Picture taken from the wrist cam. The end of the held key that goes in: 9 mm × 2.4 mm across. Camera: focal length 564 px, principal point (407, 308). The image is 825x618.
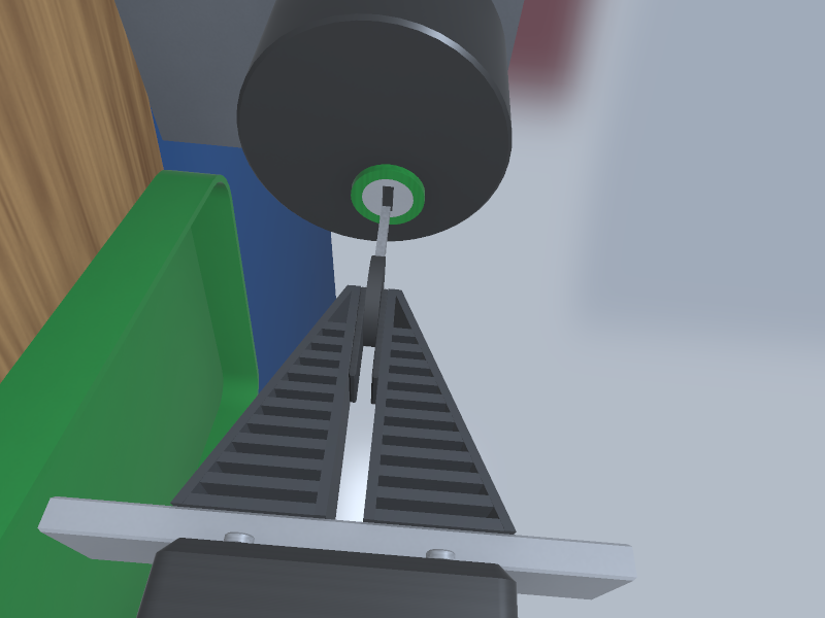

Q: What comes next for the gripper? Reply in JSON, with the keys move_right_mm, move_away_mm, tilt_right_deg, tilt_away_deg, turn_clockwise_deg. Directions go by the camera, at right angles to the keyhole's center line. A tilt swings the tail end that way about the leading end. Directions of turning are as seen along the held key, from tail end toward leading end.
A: {"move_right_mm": 0.0, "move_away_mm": 0.1, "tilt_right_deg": 0, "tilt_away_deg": 0, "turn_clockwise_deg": 0}

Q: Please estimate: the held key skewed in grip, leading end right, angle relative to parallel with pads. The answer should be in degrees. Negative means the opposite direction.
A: +0.3
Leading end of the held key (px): (386, 210)
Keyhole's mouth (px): (387, 198)
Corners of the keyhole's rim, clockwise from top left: (382, 185), (393, 186), (392, 211), (381, 210)
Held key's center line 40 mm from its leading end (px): (371, 326)
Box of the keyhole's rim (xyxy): [381, 185, 393, 211]
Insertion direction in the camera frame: [0.06, -0.81, 0.58]
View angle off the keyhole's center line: 44.0°
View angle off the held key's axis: 45.1°
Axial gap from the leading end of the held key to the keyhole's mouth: 4.7 mm
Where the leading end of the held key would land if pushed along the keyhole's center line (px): (387, 198)
